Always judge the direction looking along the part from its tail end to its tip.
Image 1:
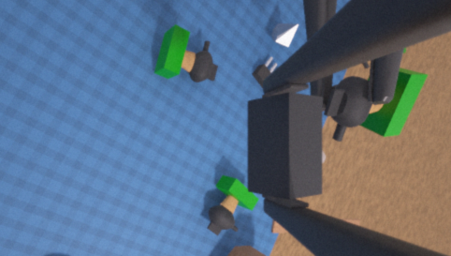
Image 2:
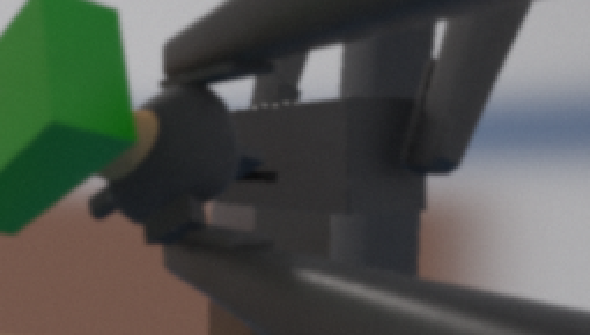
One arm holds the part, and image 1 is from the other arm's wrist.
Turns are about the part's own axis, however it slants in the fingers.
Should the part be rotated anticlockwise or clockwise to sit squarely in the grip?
clockwise
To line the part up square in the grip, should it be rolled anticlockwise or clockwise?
clockwise
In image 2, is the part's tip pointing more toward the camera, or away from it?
away
